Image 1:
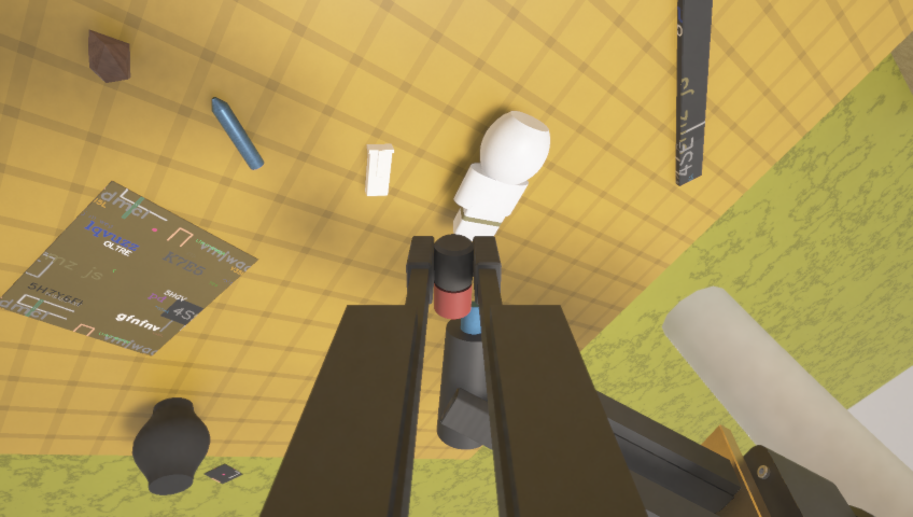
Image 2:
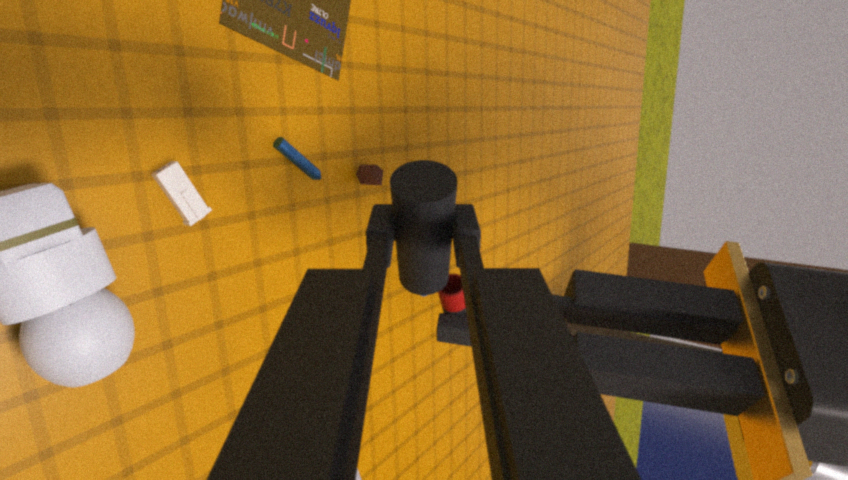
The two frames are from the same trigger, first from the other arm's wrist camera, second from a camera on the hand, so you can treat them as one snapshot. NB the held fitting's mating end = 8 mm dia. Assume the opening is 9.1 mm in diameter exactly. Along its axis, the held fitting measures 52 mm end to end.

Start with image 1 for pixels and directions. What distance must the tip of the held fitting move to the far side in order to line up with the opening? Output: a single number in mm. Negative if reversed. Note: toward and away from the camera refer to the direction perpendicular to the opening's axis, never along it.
-9
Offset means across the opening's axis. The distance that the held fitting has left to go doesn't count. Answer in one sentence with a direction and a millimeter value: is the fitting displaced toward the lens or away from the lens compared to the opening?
It is displaced 9 mm away from the lens.
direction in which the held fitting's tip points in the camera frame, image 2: [0.00, 0.69, 0.72]
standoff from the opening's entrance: 5 mm
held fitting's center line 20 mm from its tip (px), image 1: (469, 355)
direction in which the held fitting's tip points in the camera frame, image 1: [0.06, -0.92, -0.38]
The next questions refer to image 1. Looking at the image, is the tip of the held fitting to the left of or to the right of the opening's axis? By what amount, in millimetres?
7 mm right
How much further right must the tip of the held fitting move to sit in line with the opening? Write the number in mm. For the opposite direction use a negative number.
-7
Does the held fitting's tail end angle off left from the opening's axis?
yes
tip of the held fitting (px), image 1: (474, 304)
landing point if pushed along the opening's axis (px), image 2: (426, 299)
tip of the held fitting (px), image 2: (423, 291)
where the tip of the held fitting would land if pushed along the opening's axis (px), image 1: (474, 292)
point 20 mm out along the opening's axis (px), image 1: (451, 355)
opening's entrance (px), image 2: (451, 284)
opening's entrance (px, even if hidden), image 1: (452, 308)
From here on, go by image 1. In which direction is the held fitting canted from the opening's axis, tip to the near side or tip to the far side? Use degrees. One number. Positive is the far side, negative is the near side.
11
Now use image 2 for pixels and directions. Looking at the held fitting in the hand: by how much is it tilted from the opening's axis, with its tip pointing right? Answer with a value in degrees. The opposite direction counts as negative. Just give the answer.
-11
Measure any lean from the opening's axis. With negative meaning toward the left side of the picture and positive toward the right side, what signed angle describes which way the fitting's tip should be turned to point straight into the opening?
+11°
